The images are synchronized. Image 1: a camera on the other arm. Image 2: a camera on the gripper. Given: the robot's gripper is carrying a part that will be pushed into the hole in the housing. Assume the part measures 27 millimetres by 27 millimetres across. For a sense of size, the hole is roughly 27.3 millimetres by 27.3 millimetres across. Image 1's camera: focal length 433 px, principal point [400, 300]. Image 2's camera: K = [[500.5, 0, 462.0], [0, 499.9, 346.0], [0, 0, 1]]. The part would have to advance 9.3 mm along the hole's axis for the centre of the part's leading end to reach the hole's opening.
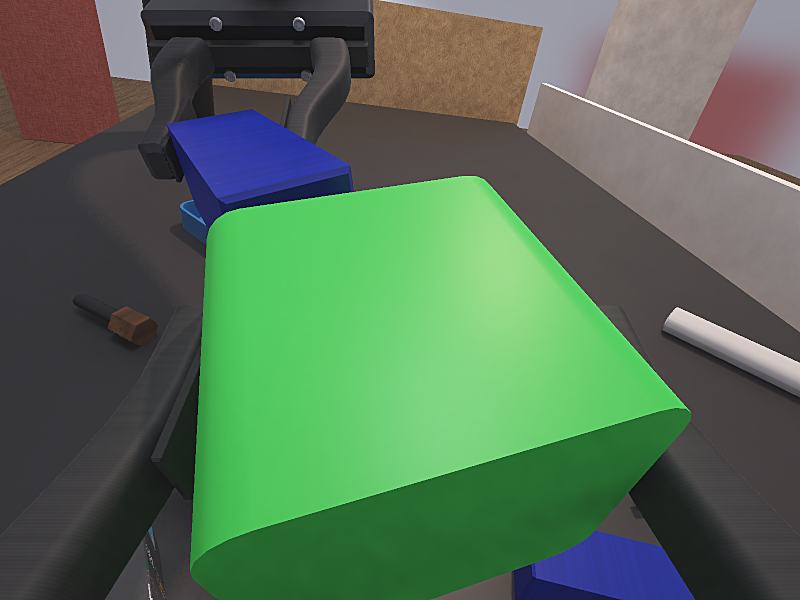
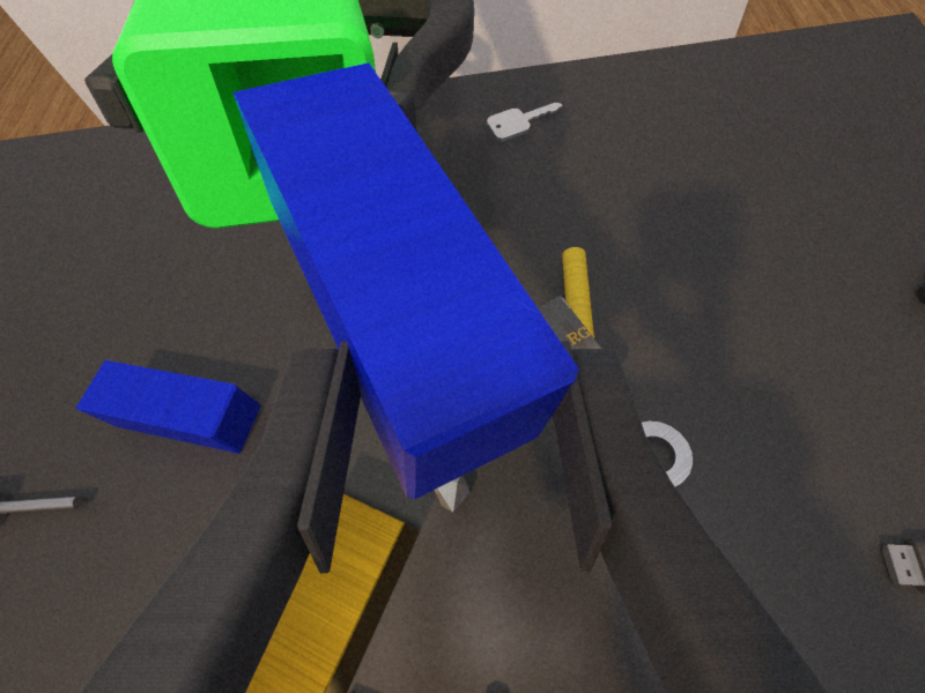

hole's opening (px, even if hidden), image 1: [334, 274]

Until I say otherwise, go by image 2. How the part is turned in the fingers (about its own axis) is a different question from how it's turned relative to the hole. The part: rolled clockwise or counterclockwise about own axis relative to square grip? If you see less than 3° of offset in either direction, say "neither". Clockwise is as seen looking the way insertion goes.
clockwise
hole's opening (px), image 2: [292, 121]
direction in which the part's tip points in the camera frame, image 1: [0.51, 0.47, -0.72]
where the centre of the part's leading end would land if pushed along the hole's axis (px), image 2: [311, 111]

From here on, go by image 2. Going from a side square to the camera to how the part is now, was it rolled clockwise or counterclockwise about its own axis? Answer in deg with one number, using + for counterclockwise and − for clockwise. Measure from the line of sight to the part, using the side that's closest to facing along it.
-15
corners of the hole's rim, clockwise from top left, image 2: [207, 63], [342, 53], [360, 167], [249, 180]

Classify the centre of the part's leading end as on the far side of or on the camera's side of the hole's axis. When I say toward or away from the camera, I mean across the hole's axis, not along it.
camera's side

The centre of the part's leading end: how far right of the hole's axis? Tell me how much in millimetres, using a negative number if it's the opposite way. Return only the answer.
+4.4
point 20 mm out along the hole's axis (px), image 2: [295, 170]
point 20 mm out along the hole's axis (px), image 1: [319, 221]
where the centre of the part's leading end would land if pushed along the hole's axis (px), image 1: [309, 271]
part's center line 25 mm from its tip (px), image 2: [357, 211]

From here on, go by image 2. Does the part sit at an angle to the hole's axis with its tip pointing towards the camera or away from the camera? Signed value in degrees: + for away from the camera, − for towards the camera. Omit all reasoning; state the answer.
-7

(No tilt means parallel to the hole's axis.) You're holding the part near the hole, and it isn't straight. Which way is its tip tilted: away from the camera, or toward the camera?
toward

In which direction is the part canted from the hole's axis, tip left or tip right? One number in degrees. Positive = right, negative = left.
-16

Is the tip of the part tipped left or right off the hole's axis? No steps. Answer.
left
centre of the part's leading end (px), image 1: [303, 244]
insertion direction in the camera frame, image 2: [-0.23, -0.77, 0.59]
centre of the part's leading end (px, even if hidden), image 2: [314, 132]
